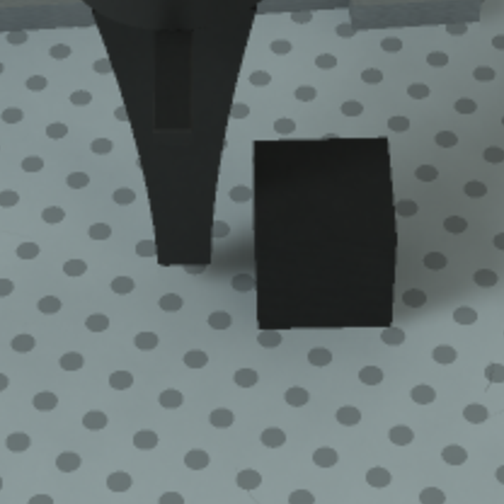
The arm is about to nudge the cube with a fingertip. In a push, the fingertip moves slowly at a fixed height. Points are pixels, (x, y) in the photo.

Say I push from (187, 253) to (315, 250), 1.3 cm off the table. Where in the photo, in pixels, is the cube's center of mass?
(322, 233)

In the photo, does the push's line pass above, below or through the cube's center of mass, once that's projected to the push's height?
Through it

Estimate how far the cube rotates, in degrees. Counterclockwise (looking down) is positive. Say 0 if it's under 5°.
0
